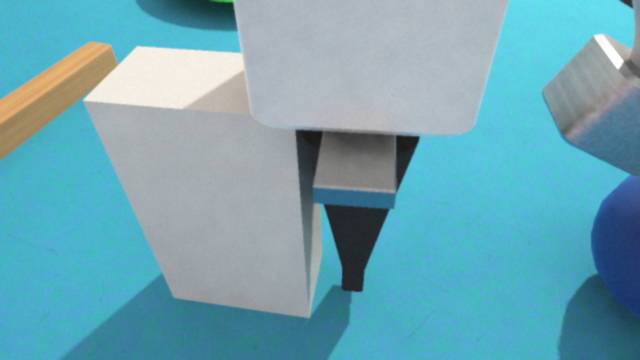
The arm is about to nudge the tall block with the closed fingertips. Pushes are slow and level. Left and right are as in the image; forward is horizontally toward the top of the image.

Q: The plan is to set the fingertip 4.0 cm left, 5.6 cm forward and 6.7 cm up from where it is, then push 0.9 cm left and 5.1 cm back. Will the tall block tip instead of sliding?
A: Yes.
